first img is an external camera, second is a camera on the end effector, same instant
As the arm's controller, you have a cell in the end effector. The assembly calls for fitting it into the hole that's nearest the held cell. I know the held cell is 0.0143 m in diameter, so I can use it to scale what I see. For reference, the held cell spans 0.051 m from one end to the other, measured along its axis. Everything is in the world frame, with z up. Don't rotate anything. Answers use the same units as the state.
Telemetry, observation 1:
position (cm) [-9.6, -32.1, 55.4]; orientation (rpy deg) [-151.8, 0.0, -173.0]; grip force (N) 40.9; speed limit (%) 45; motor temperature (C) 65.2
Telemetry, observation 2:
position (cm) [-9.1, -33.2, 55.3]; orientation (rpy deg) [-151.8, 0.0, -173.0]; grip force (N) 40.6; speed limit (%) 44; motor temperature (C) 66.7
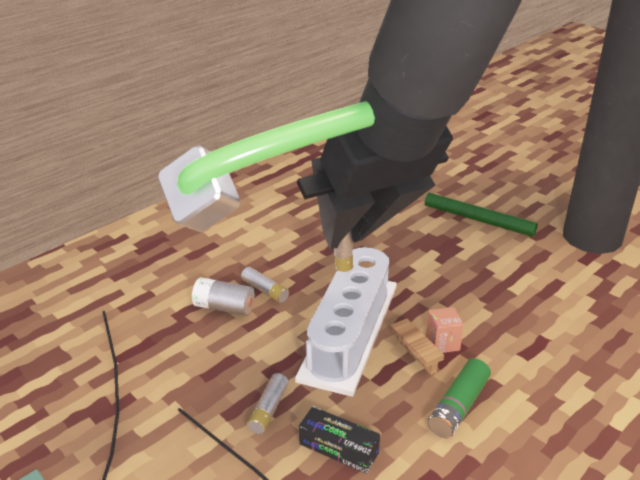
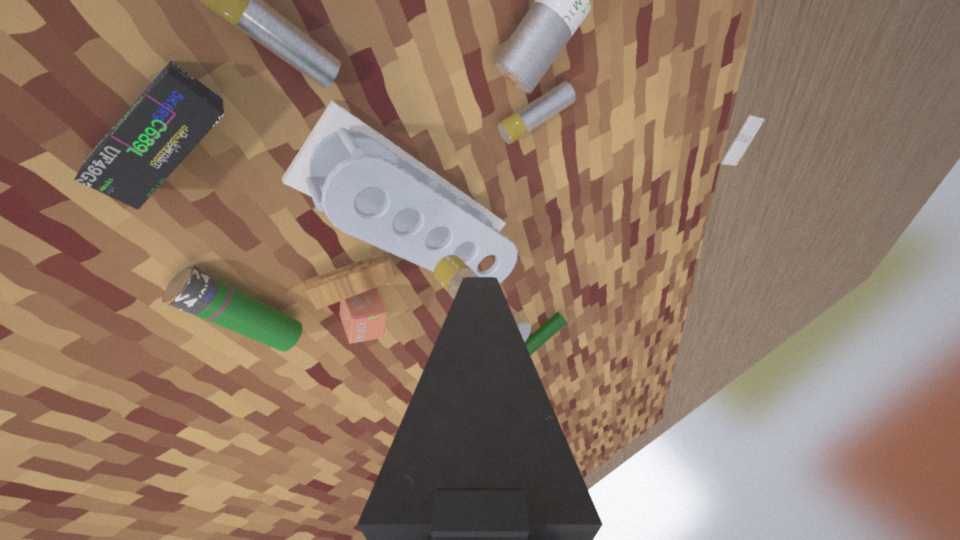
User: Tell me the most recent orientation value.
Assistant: [-151.8, 0.0, -173.0]

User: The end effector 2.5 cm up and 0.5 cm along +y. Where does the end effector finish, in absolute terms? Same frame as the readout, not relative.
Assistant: [-9.1, -32.7, 57.8]

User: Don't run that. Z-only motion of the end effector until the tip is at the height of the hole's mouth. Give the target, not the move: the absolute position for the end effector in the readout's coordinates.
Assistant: [-9.1, -33.2, 51.2]
